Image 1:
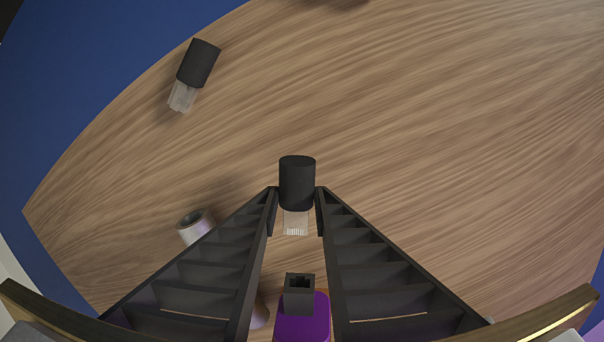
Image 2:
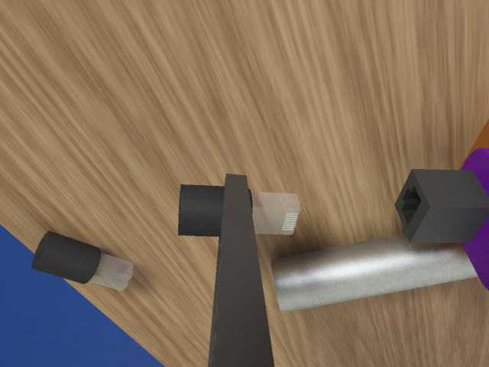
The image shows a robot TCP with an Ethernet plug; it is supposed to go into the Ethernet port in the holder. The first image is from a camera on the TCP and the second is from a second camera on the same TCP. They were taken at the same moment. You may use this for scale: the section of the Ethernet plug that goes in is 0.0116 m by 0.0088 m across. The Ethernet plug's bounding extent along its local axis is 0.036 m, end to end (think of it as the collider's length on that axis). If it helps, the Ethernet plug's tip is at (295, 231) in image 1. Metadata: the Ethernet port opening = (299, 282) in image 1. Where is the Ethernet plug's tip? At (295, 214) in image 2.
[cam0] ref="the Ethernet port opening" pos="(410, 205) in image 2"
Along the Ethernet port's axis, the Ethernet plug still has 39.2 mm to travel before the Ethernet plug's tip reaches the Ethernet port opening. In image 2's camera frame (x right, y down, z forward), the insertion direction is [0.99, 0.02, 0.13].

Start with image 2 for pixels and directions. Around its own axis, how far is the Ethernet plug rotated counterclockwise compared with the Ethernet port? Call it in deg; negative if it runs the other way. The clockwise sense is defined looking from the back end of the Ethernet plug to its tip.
4

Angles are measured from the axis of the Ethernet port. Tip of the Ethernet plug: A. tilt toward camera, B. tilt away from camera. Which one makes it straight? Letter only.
A

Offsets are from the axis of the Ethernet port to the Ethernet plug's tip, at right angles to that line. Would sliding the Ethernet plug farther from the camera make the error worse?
No

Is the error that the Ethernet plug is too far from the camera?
No

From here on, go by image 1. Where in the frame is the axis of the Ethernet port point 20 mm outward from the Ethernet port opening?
(299, 257)

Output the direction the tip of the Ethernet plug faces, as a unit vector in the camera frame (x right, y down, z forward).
[-0.04, 0.92, 0.38]

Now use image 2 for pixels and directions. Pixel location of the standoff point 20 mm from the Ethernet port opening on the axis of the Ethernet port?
(352, 204)

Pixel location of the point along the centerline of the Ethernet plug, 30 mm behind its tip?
(199, 210)

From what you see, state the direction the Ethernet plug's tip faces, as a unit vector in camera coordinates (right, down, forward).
[0.99, 0.05, 0.16]

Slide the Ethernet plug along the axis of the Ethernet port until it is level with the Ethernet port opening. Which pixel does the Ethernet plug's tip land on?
(412, 215)

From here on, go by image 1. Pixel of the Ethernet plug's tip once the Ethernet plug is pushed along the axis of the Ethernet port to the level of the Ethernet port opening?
(296, 286)
